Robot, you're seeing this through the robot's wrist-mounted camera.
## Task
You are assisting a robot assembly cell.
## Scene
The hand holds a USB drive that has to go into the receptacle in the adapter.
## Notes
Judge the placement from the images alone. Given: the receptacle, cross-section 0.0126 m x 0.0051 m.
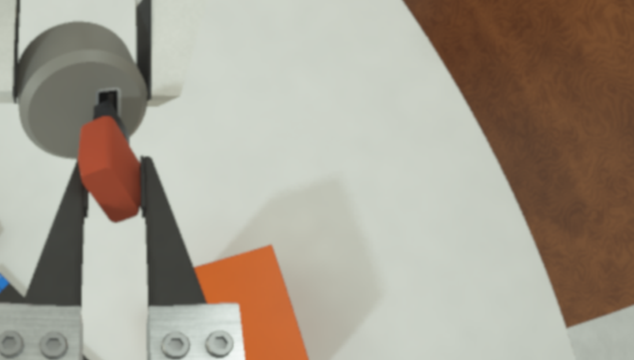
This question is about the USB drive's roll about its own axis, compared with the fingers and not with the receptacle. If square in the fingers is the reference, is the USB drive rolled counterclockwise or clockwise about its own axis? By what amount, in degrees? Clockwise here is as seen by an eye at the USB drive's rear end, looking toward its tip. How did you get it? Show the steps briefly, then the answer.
Across its tip, its midline runs from [104, 123] to [119, 116]
Square in the fingers, that would run from [103, 120] to [120, 120]
So it's rolled about 27° counterclockwise
Answer: 27° counterclockwise

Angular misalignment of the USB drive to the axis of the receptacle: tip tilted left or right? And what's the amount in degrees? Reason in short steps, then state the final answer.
Tip at [111, 120]
20 mm back along its center line: [111, 168]
If it were straight, that would be at [129, 169]
The difference has a component of 16.3 px left
At about 4.35 px/mm, that's 16.3 / 4.35 = 3.7 mm
Its rear end leans asin(3.7 / 20) = 11° that way, so its tip points right
Answer: 11° right

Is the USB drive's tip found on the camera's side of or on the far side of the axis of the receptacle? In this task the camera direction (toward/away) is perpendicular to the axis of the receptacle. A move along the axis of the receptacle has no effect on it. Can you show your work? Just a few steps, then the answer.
Tip at [111, 120], receptacle at [108, 111]
Gap along the axis ≈ 1.2 mm
Pushed straight in, it lands at [111, 117]
Its miss has a component of 6.7 px away from the camera
Scale that way ≈ 3.1 px/mm
Offset = 6.7 / 3.1 = 2.2 mm
Answer: far side

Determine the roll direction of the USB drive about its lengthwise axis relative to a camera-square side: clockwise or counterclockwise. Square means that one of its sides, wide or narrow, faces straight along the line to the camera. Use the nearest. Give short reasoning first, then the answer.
Across its tip, its midline runs from [104, 123] to [119, 116]
Square to the camera, that would run from [103, 119] to [120, 120]
So it's rolled about 27° counterclockwise
Answer: counterclockwise

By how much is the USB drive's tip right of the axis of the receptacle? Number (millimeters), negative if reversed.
+0.1

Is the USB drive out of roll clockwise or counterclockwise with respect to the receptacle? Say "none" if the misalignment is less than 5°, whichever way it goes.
counterclockwise

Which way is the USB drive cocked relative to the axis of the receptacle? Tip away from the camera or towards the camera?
away

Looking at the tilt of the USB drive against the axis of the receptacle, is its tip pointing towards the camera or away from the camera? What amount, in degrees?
5° away
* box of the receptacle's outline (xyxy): [98, 89, 118, 132]
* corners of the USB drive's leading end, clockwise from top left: [93, 105], [109, 99], [129, 133], [114, 139]
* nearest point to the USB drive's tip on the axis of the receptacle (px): [109, 113]
